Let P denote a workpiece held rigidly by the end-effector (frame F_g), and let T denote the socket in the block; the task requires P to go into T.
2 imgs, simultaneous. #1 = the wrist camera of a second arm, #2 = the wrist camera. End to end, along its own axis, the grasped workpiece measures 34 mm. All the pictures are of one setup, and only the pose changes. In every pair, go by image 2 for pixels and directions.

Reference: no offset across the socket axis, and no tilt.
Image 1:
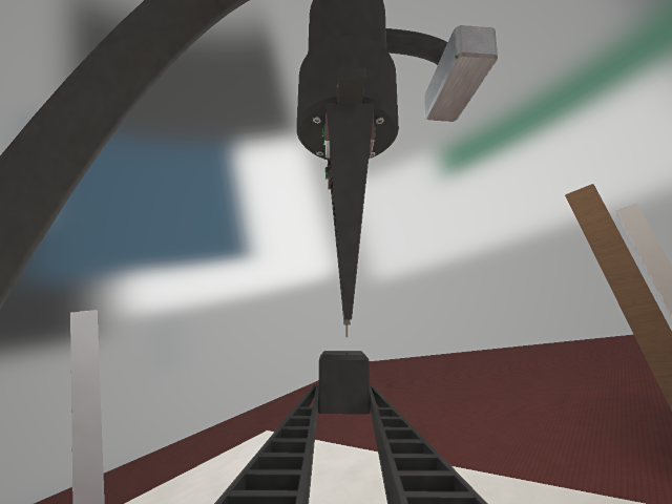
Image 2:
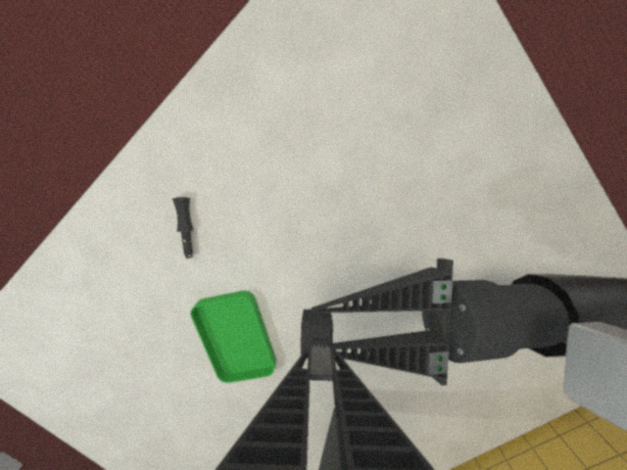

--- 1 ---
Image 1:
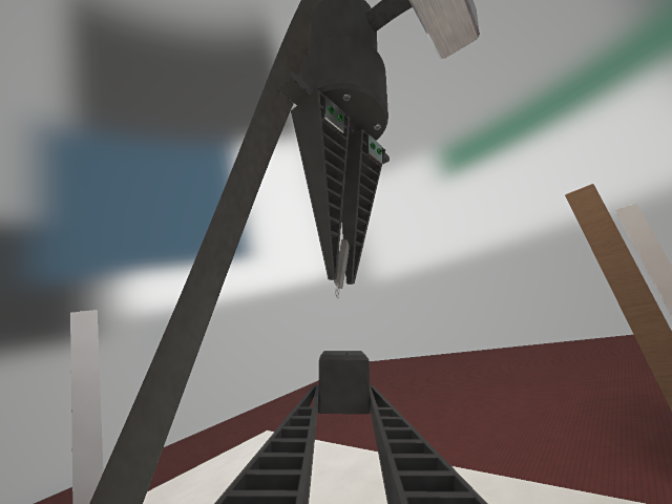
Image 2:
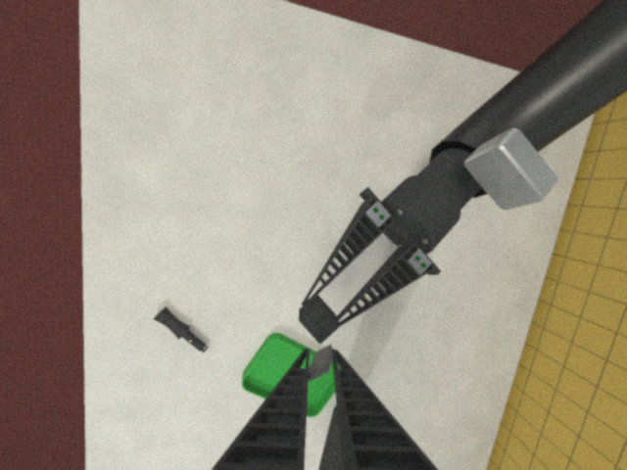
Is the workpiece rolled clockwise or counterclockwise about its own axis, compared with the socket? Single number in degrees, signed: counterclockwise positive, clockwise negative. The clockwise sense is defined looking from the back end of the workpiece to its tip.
-11

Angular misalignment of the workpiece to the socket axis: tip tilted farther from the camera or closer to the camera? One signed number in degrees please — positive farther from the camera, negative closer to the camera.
5

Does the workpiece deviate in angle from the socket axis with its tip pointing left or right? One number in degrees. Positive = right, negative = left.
11

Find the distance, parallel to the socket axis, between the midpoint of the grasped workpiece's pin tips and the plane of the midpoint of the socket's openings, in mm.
30.2 mm

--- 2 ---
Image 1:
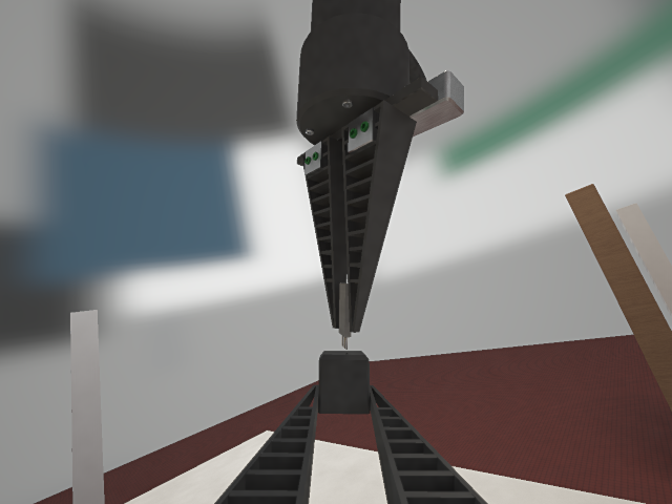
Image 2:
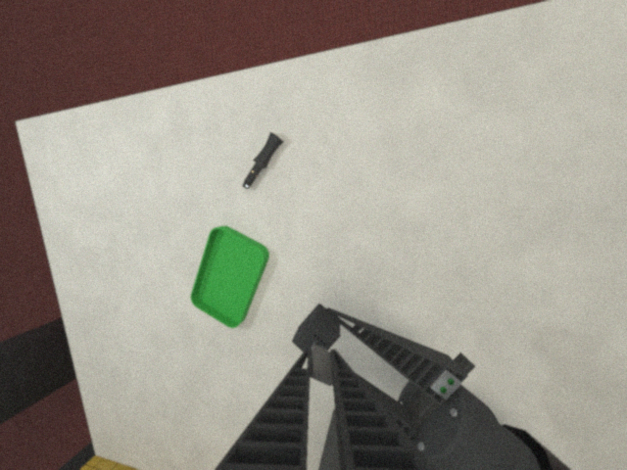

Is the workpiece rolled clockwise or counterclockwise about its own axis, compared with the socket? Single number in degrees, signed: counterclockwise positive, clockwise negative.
15

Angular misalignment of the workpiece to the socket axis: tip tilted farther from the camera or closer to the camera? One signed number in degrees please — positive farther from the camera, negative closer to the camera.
-3

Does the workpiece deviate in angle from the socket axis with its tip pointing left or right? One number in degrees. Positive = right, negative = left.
-7

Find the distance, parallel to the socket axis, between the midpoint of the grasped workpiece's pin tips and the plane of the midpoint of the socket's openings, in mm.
2.9 mm

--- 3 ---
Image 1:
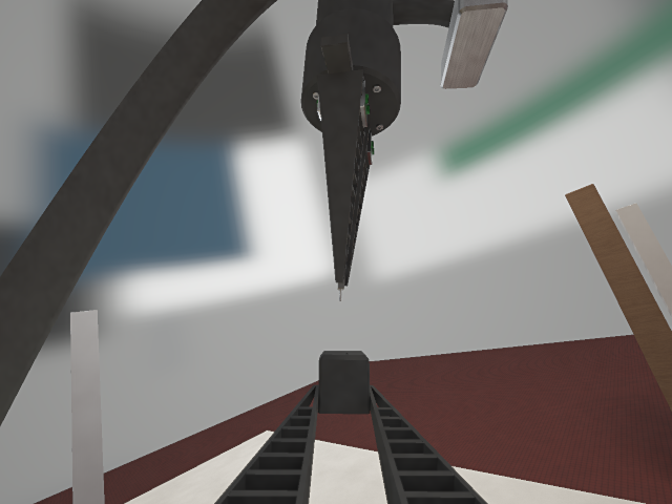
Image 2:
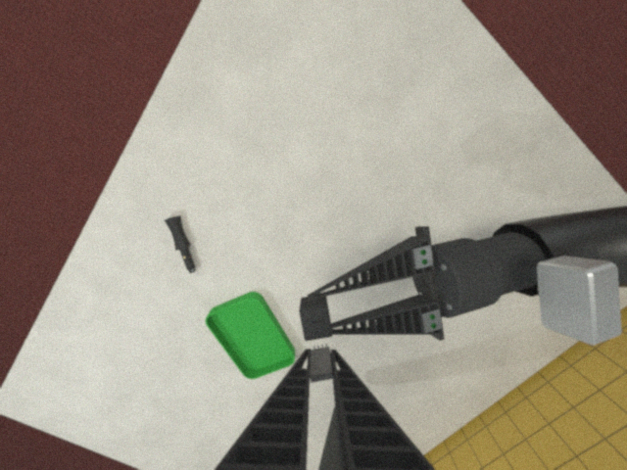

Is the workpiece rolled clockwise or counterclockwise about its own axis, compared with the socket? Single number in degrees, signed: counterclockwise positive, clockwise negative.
1

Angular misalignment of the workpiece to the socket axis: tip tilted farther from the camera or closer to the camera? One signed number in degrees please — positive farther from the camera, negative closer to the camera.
3

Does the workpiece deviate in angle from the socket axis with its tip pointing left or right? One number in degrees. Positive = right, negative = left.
0

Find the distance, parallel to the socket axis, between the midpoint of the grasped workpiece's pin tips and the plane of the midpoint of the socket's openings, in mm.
27.6 mm
